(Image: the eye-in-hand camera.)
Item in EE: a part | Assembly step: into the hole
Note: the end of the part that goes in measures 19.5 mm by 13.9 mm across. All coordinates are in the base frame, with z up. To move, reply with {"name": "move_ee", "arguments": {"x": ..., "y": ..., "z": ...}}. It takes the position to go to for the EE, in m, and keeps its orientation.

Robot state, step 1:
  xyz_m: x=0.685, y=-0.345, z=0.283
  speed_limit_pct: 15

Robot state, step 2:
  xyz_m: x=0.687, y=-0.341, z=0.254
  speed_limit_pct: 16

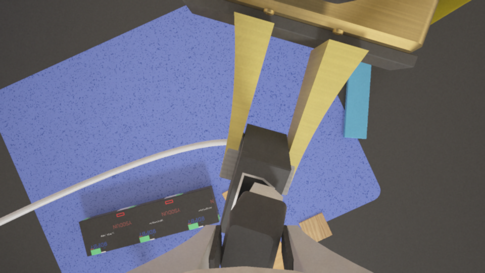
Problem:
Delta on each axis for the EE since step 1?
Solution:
x=0.002, y=0.004, z=-0.029
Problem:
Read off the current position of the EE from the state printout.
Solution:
x=0.687, y=-0.341, z=0.254
